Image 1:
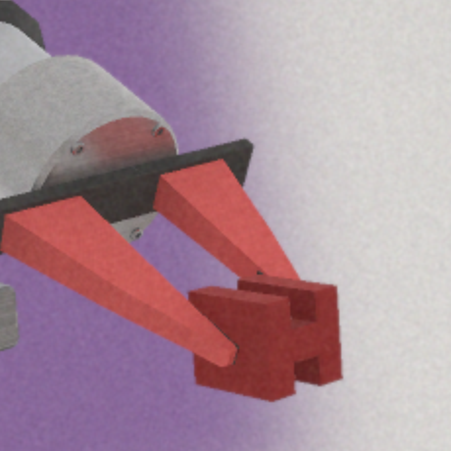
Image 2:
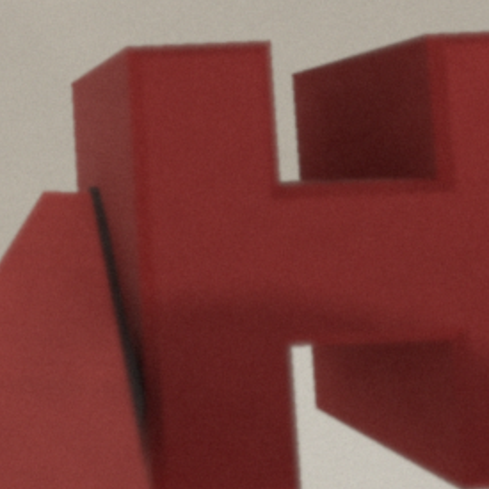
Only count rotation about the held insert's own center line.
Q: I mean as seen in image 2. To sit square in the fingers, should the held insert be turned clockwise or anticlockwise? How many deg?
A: Clockwise, 4 deg
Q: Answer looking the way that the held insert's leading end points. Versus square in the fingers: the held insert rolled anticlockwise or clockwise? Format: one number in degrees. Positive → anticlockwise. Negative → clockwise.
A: 4
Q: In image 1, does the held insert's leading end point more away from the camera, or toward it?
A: Toward
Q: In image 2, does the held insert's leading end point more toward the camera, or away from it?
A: Away
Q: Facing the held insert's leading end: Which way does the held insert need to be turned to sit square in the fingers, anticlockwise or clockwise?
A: Anticlockwise
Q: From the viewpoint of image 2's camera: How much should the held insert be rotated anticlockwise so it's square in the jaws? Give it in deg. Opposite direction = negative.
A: -4
